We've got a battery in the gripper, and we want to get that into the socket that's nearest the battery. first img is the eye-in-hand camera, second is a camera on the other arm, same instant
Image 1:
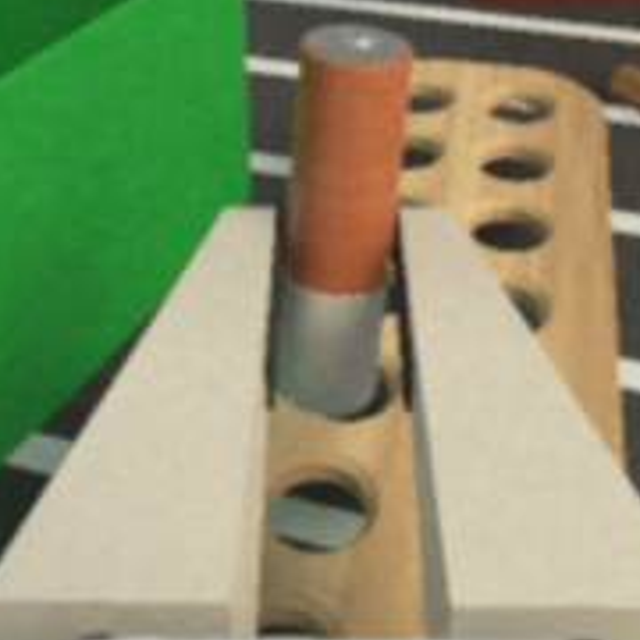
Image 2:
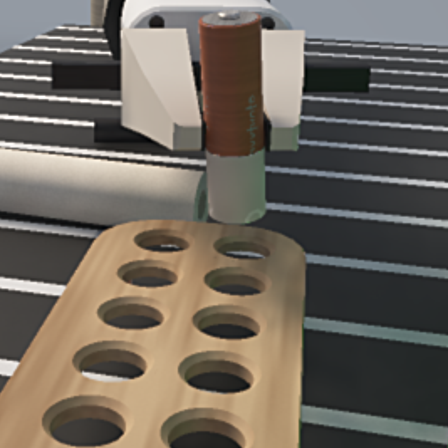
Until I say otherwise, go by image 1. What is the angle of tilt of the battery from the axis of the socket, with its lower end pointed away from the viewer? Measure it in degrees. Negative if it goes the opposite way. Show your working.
If it were straight, the battery would be seen about 46° from end-on
It's seen about 52° from end-on
Its top leans 52 - 46 = 6° away from the viewer, so its lower end points toward the viewer
Final answer: -6

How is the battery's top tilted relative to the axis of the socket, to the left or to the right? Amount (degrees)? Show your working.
Lower end at (323, 382)
50 mm back along its center line: (357, 43)
If it were straight, that would be at (319, 60)
The difference has a component of 39.2 px to the right
At about 8.07 px/mm, that's 39.2 / 8.07 = 4.9 mm
Its top leans asin(4.9 / 50) = 6° that way, so its lower end points to the left
Final answer: right, 6°

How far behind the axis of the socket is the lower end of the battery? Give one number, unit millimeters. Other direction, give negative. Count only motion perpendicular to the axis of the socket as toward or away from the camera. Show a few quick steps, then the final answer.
Image 1: lower end at (323, 382), socket at (316, 498)
Image 2: lower end at (237, 212), socket at (237, 280)
Let g be the gap along the axis, d the offset away from image 1's camera, and s the offset to the right in image 1
s ≈ 1.2 mm
In image 1 it looks 14.2 mm out along the axis: 0.66 g + 0.75 d = 14.2
In image 2 it looks 17.2 mm out along the axis: 0.91 g - 0.41 d - 0.07 s = 17.2
Solving: g = 19.7 mm, d = 1.6 mm
Final answer: 1.6
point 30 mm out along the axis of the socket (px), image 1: (313, 330)
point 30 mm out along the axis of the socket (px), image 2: (243, 171)
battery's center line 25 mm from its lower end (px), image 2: (233, 119)
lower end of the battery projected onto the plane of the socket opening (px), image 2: (233, 283)
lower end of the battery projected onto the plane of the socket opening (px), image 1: (325, 489)
